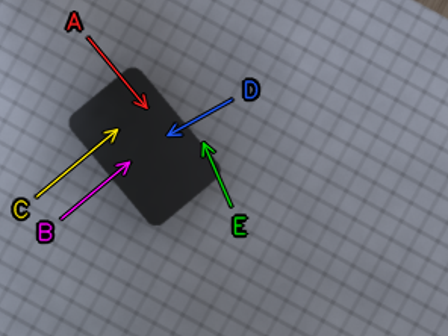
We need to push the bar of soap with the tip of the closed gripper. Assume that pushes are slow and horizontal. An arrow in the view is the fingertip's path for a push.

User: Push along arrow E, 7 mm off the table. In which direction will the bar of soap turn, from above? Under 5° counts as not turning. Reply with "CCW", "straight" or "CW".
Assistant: CCW

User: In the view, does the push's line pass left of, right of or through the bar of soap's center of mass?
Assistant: Right of it

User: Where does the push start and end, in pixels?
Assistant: From [231, 206] to [203, 143]
